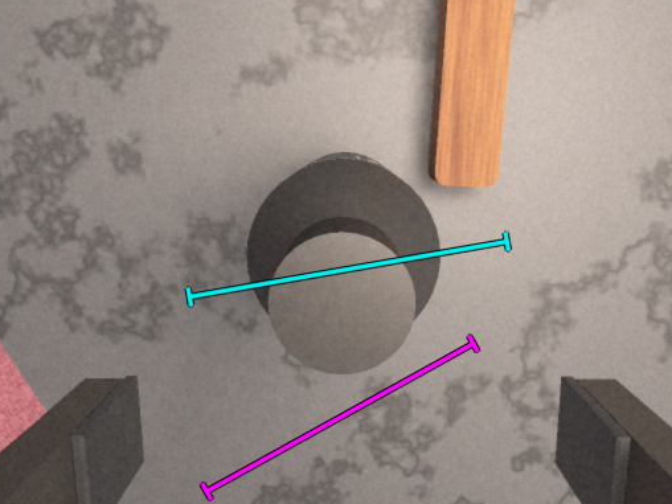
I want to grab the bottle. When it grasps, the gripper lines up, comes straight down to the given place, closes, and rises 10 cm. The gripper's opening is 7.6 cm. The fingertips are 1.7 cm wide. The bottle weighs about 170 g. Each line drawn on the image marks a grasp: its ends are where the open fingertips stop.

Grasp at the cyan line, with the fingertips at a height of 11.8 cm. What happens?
It's held firmly, and lifts cleanly.
